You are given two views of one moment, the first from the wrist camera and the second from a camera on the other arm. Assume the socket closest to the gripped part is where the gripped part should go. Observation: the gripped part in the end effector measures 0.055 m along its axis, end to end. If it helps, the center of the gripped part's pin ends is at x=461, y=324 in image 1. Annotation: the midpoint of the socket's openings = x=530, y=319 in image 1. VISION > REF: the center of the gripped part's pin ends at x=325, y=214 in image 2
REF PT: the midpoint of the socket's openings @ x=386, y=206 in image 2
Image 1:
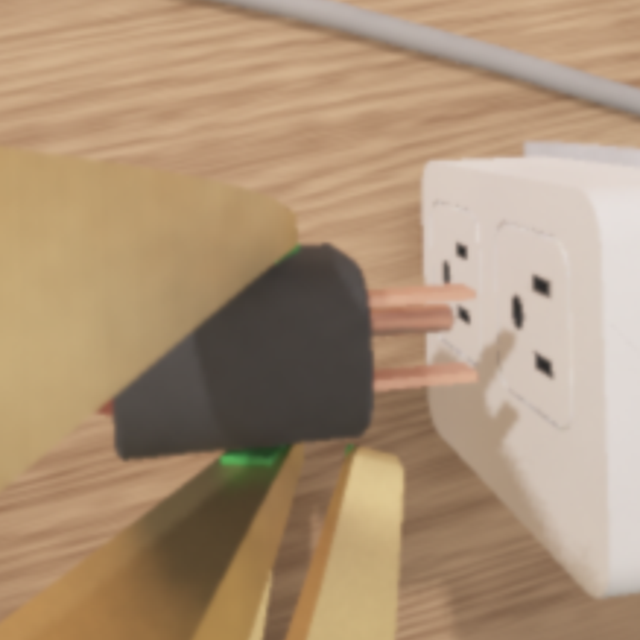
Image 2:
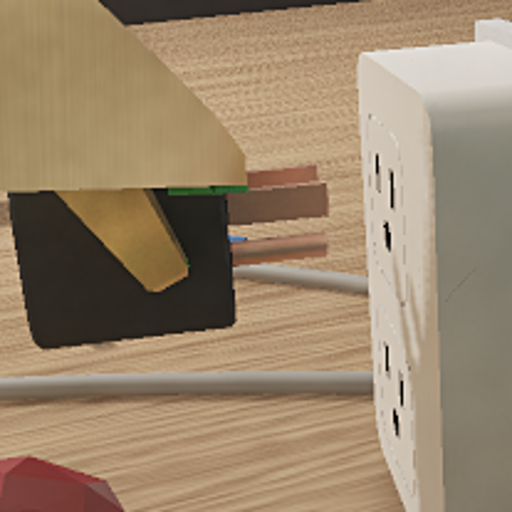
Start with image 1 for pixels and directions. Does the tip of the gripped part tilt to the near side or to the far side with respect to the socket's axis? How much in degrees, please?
0°
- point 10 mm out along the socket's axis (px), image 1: x=472, y=323
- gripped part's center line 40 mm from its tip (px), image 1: x=213, y=343
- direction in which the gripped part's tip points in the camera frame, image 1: [0.98, -0.03, 0.21]
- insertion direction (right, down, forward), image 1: [0.98, -0.03, 0.21]
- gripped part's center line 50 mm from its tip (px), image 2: x=56, y=243
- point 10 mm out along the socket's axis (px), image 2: x=334, y=212
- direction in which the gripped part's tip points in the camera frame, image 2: [0.99, -0.11, 0.11]
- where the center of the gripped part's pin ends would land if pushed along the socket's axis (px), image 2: x=386, y=208
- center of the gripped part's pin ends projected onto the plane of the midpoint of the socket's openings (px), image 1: x=529, y=318
